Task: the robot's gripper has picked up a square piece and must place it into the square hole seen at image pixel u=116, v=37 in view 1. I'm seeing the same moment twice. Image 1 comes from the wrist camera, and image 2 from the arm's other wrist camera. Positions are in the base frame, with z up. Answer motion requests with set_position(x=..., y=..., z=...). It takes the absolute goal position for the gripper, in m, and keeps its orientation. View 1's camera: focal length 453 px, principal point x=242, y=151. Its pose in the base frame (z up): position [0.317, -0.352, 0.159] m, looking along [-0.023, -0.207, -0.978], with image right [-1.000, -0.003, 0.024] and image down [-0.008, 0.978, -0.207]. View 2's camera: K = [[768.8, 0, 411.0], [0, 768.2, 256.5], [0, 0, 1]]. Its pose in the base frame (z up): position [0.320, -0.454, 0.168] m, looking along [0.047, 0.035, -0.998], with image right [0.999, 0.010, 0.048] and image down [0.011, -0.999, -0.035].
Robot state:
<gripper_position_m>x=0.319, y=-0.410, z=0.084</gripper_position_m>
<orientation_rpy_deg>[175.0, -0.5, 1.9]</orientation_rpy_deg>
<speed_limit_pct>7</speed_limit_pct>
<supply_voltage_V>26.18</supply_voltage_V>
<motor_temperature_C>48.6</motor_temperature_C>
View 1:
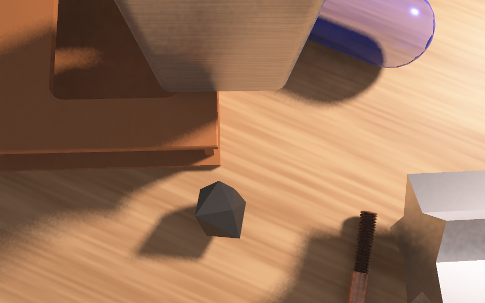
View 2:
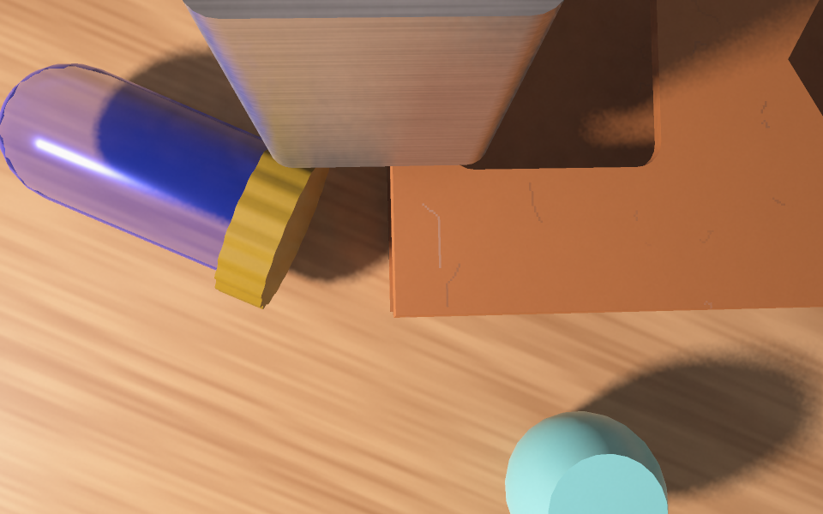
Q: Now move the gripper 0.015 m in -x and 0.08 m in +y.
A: set_position(x=0.304, y=-0.330, z=0.084)
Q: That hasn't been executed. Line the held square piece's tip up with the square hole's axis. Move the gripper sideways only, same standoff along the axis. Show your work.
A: Now at x=0.319, y=-0.410, z=0.084
Move by x=0.032, y=0.001, z=0.000
x: 0.319 + 0.032 = 0.351
y: -0.410 + 0.001 = -0.409
z: 0.084 + 0.000 = 0.084
Answer: set_position(x=0.351, y=-0.409, z=0.084)
